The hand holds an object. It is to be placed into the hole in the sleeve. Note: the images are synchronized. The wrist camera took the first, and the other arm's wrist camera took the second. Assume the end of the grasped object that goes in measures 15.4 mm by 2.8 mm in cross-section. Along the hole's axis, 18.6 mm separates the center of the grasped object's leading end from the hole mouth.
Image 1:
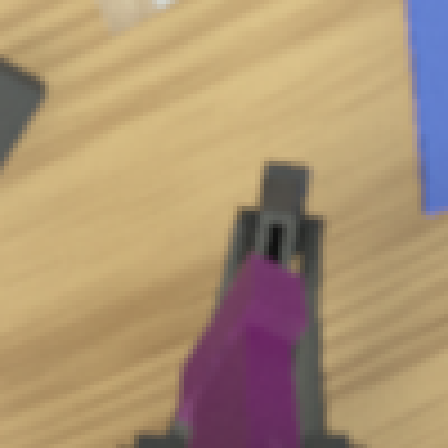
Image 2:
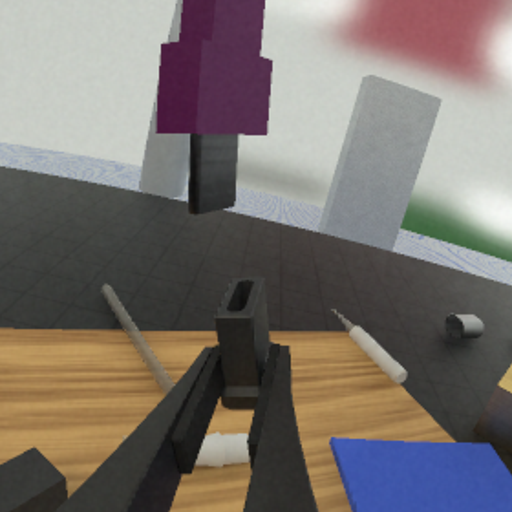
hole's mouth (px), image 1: x=273, y=255
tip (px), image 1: x=239, y=282
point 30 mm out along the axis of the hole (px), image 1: x=257, y=333
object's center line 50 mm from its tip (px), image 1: x=241, y=428
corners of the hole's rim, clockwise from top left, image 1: x=268, y=220, x=286, y=222, x=277, y=288, x=259, y=285
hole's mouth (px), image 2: x=241, y=294
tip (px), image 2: x=212, y=209
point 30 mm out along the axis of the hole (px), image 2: x=227, y=157
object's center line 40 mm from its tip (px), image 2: x=224, y=23
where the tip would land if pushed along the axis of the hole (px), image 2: x=222, y=289
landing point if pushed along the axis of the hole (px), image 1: x=250, y=237

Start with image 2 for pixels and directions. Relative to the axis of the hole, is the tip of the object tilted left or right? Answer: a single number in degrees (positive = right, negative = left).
-8

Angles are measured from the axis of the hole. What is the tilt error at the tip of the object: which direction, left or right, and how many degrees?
Left, 8°

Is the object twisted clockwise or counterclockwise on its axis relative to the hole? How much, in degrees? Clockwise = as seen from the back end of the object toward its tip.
clockwise, 22°

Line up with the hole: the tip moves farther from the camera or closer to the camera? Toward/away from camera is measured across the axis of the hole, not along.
closer

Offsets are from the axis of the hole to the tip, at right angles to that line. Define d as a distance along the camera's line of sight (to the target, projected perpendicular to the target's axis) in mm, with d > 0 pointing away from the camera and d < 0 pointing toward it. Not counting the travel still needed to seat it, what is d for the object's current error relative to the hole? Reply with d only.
4.5

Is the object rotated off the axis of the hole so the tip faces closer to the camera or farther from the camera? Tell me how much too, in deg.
closer, 4°

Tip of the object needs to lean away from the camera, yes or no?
Yes

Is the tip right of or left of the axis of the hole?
left

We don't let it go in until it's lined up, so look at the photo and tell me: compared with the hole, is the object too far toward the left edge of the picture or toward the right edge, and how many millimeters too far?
Toward the left edge, 4.0 mm

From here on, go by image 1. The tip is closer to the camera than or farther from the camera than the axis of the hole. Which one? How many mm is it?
closer, 3.1 mm
